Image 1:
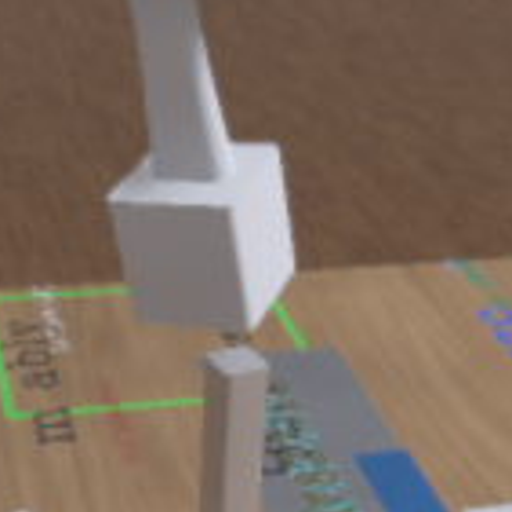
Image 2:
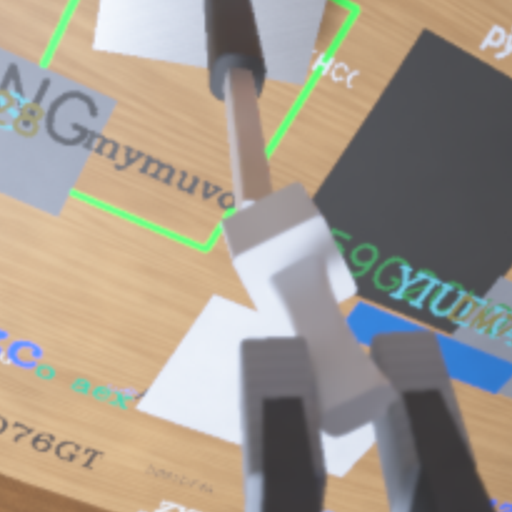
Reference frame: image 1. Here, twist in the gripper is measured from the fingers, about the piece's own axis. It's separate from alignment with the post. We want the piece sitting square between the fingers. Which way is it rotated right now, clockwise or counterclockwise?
Right now it's rotated counterclockwise, by 25°.
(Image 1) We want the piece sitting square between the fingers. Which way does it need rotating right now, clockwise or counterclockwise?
It needs rotating clockwise, by 25°.
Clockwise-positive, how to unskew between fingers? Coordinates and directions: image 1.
+25°
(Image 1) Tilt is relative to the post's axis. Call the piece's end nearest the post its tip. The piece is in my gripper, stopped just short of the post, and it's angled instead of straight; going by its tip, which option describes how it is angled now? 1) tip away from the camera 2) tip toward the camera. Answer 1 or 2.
1
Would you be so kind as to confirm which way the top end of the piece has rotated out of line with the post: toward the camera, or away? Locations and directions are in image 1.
Toward
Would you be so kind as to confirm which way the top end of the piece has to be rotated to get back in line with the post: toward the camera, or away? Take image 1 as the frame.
Away
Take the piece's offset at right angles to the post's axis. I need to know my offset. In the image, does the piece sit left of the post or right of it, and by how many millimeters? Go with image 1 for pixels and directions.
Left of it, 3 mm
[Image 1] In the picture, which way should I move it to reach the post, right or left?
right
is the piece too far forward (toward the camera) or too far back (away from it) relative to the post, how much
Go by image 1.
too far back, 2 mm
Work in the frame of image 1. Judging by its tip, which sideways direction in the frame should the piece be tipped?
Left
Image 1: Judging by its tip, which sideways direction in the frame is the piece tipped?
Right
